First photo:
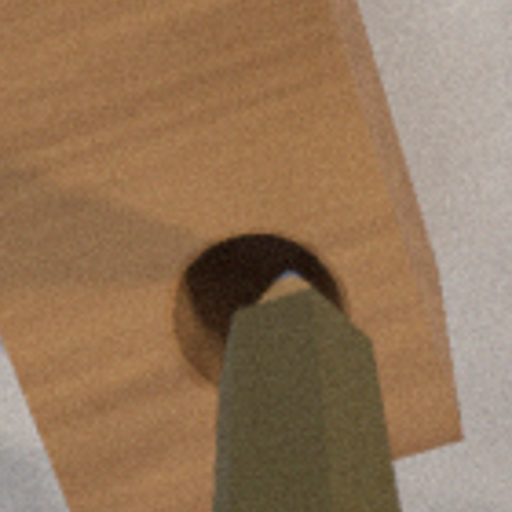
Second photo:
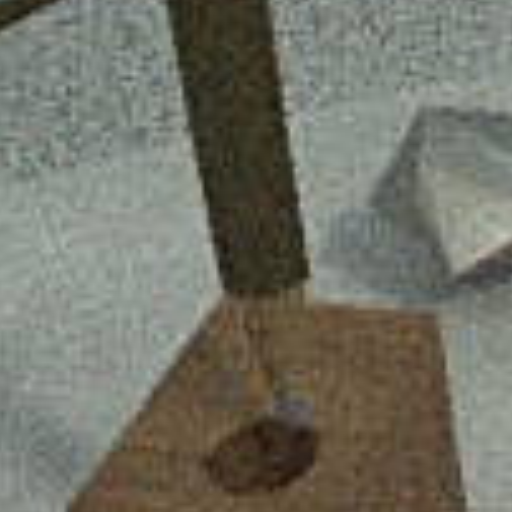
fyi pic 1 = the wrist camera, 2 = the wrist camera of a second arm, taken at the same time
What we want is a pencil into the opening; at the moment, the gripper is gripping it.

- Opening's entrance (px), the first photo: (257, 319)
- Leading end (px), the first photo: (290, 278)
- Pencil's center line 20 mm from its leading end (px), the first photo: (294, 358)
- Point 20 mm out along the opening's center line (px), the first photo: (248, 409)
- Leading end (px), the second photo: (293, 426)
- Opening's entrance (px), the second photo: (260, 452)
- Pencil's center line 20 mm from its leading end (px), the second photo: (266, 281)
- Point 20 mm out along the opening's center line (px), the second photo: (220, 311)
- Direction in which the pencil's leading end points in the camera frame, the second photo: [0.05, 0.77, 0.64]
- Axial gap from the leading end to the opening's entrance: 2.1 mm
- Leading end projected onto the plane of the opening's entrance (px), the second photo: (297, 439)
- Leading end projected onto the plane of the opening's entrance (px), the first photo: (290, 270)

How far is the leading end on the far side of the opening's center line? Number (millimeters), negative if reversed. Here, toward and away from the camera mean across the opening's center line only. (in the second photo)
0.4

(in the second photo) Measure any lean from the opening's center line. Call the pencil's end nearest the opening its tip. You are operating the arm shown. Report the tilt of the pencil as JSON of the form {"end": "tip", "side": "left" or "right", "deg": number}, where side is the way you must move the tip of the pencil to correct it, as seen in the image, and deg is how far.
{"end": "tip", "side": "right", "deg": 3}

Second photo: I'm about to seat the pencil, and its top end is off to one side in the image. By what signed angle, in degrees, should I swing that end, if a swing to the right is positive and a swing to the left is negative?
-3°

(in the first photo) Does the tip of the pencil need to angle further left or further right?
Further right

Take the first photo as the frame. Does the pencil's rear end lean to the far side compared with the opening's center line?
No
